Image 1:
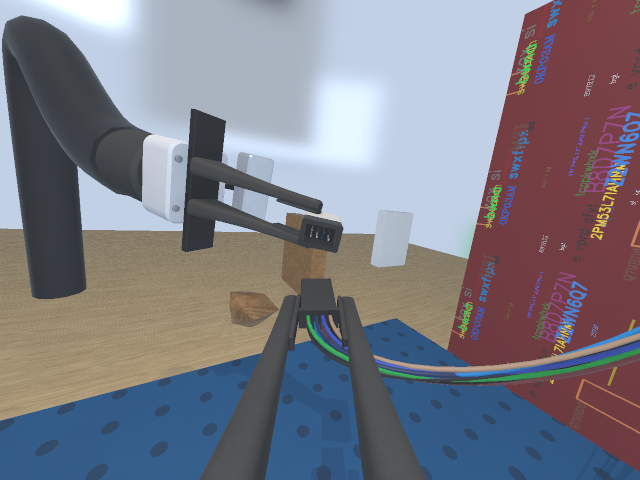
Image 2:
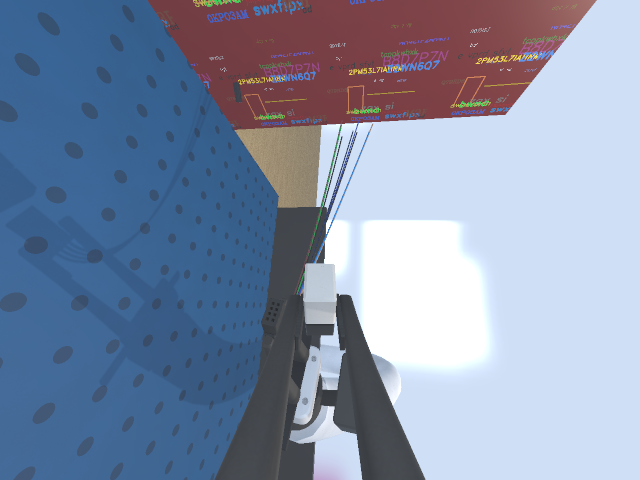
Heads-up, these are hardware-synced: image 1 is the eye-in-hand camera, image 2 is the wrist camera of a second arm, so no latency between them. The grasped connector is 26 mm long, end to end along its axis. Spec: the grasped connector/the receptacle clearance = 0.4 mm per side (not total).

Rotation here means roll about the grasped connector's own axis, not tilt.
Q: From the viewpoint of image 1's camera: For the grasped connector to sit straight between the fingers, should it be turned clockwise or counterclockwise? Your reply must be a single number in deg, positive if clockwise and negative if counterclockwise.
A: 0

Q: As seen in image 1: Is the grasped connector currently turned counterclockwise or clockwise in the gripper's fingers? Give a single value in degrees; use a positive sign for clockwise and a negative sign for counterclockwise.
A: 0

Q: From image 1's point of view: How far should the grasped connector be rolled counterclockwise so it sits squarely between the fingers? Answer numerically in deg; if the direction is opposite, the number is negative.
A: 0

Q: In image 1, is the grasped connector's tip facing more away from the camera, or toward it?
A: away

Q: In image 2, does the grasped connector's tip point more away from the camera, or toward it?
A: toward
